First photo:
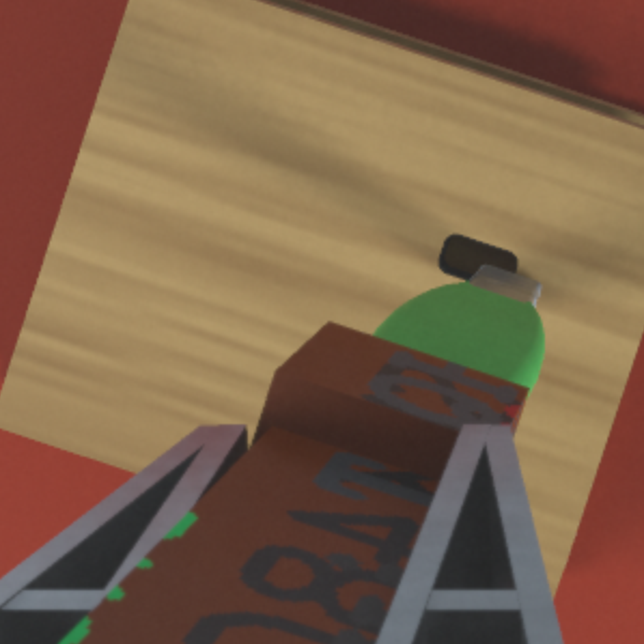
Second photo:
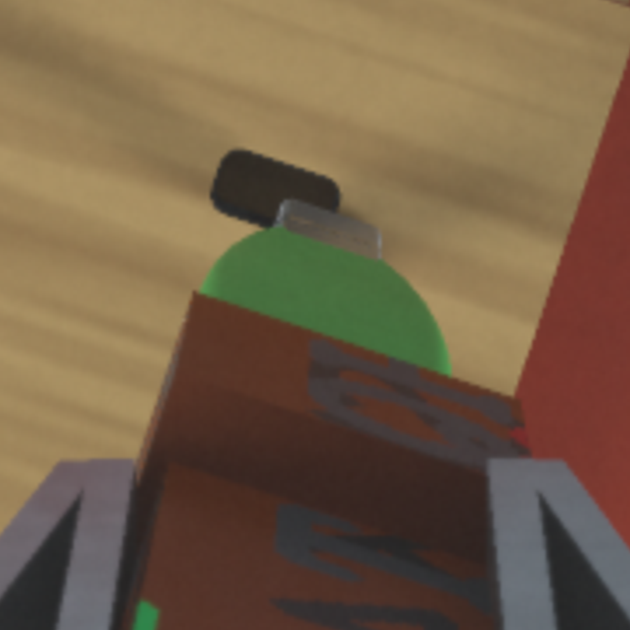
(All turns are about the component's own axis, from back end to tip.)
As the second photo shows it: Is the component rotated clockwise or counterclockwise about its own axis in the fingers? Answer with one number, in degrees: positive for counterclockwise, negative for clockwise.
-18
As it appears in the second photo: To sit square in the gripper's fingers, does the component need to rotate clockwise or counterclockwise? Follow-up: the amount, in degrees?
Counterclockwise, 18 degrees
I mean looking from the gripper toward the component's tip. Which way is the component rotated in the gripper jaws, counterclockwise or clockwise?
Clockwise
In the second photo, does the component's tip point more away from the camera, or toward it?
Away
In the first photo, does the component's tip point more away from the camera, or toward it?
Away
